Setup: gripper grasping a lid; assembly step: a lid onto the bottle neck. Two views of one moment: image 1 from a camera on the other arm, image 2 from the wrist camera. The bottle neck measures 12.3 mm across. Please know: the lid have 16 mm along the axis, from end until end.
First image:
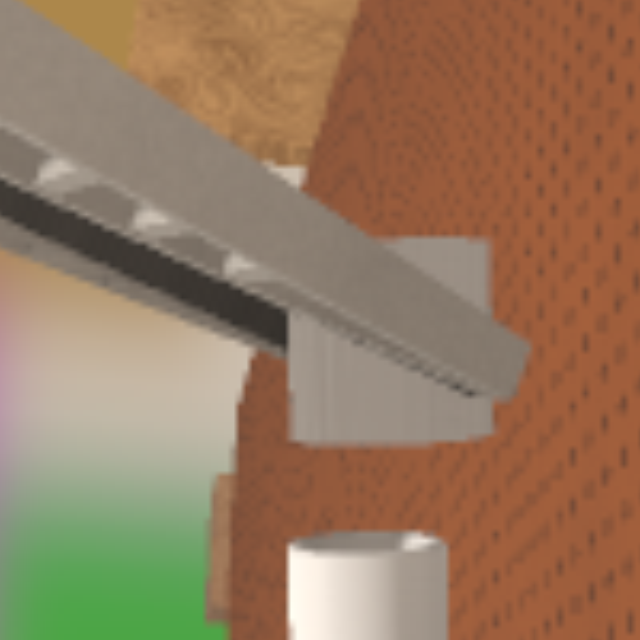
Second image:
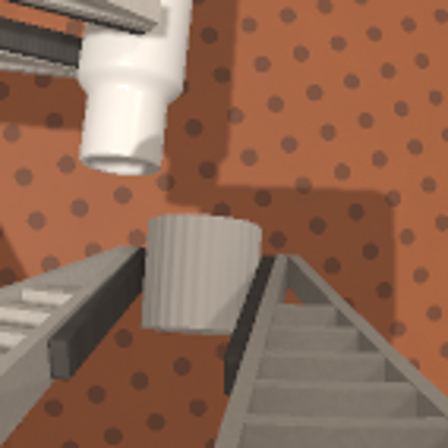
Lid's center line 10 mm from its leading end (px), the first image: (389, 318)
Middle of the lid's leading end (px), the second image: (205, 226)
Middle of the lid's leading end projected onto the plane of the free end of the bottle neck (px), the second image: (207, 183)
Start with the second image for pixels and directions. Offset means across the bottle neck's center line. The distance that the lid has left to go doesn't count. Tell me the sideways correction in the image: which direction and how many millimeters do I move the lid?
Left, 13.6 mm
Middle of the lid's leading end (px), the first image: (393, 435)
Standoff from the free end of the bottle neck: 6.9 mm
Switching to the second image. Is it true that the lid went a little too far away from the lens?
Yes
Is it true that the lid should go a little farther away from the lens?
No
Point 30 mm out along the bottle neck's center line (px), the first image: (362, 146)
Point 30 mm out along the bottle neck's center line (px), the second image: (103, 369)
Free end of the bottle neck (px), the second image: (119, 165)
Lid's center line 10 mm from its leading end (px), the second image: (201, 290)
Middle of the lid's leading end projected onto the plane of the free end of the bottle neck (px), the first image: (394, 515)
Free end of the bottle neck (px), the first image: (366, 542)
